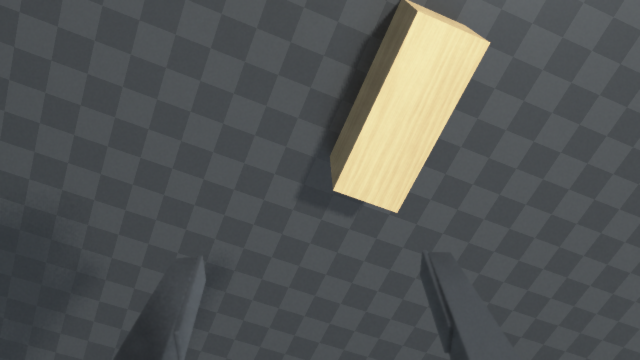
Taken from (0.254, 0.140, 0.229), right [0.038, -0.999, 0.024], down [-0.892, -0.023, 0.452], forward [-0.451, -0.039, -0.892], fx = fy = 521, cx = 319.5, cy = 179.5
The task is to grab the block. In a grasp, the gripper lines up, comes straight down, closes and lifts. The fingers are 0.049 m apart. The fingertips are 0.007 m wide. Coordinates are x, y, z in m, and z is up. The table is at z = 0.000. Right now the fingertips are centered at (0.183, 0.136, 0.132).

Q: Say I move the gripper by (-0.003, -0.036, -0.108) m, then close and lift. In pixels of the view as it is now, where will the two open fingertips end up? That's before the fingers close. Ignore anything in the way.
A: (337, 117) and (454, 115)

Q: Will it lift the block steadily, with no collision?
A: Yes.
